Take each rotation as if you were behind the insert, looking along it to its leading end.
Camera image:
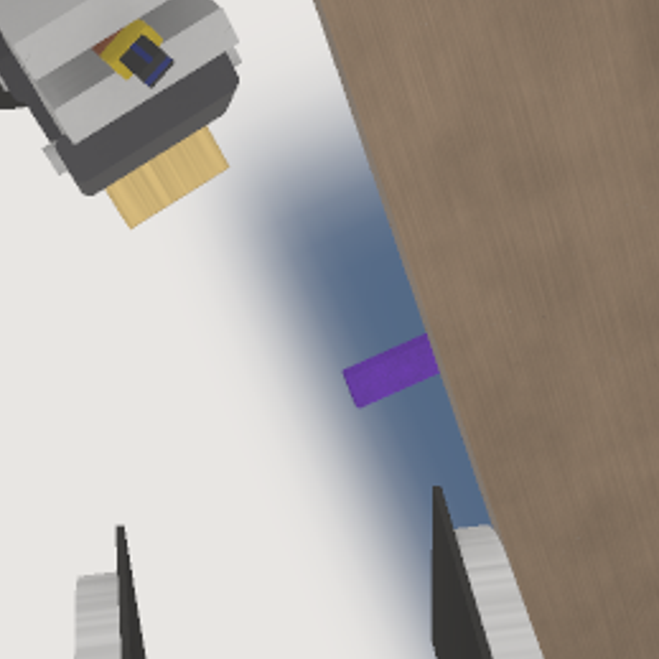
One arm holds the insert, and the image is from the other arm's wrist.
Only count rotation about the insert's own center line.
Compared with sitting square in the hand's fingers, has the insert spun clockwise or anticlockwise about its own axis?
Clockwise
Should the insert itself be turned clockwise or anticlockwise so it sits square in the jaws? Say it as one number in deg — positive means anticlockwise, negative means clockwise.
+17
